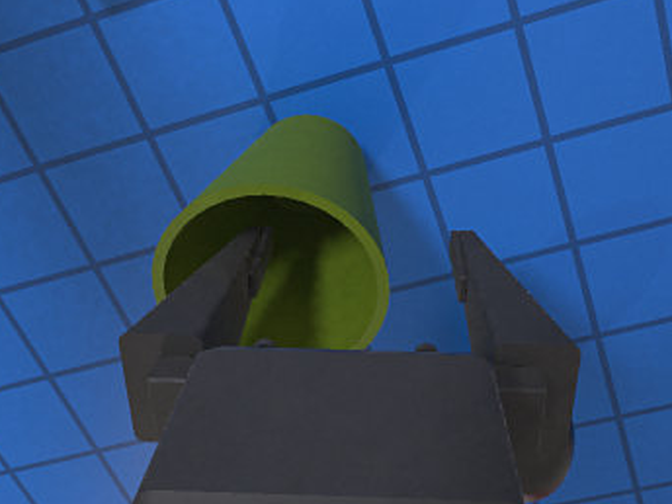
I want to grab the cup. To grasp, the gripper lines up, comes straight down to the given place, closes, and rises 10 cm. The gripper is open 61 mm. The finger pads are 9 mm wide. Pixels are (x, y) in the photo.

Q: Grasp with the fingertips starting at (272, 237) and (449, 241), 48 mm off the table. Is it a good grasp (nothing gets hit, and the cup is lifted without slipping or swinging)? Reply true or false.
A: true
